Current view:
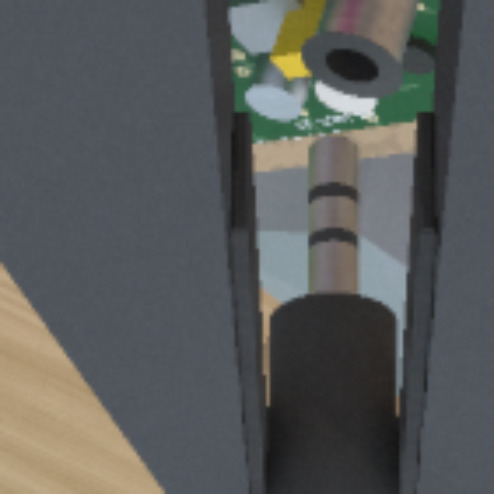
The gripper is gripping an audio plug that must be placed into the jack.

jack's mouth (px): [352, 65]
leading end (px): [333, 143]
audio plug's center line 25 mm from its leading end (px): [332, 472]
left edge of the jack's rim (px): [325, 56]
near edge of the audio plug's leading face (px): [336, 134]
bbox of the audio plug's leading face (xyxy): [316, 134, 351, 152]
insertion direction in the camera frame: [0.27, -0.87, 0.40]
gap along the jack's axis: 0.5 cm
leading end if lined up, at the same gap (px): [334, 119]
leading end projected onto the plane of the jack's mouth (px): [351, 89]
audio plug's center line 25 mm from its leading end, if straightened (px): [229, 457]
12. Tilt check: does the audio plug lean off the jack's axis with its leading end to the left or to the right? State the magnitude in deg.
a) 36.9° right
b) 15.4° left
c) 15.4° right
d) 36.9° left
b
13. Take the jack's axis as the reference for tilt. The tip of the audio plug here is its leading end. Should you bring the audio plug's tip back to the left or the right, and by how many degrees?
The right, 15.4°
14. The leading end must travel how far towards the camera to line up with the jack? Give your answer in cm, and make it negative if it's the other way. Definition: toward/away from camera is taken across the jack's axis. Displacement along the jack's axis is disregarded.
+0.3
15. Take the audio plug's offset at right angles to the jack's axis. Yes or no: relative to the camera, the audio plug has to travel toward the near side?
Yes
